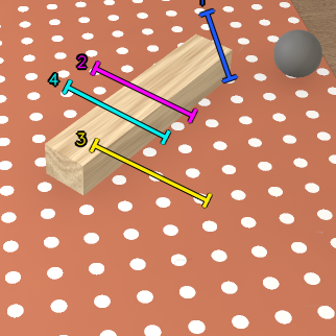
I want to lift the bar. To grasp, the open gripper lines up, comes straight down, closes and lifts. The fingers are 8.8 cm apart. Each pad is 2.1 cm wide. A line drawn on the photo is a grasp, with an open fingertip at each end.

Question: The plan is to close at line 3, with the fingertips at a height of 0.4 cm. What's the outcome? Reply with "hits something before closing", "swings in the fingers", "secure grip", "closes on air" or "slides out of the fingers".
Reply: hits something before closing
